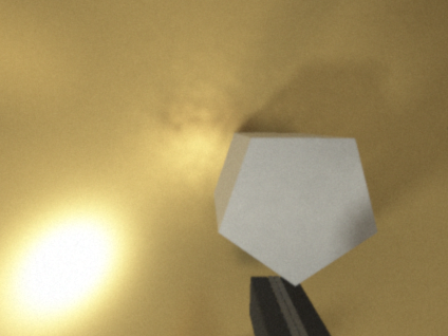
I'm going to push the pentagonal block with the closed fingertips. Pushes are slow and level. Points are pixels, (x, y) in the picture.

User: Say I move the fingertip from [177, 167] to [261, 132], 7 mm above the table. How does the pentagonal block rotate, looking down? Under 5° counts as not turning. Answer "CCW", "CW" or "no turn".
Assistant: CW

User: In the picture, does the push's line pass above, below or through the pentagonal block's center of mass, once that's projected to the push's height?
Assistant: Above it

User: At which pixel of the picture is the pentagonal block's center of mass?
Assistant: [278, 188]
